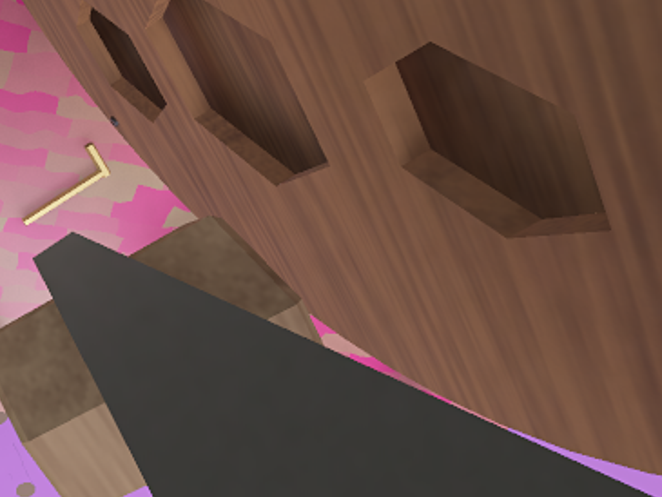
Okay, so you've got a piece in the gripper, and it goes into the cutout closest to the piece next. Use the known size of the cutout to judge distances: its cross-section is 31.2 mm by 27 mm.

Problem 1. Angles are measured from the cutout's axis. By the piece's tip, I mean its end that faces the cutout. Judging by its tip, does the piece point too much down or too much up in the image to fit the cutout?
down
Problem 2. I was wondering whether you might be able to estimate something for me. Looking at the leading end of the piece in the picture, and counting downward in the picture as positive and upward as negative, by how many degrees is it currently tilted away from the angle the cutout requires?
+2°
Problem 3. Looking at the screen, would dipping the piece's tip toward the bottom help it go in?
No
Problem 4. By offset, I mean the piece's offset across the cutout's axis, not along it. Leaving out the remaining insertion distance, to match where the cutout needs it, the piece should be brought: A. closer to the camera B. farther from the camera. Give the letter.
A
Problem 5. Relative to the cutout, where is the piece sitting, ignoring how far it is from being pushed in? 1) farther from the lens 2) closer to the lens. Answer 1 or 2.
1
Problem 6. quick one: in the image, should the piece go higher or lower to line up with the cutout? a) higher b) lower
a
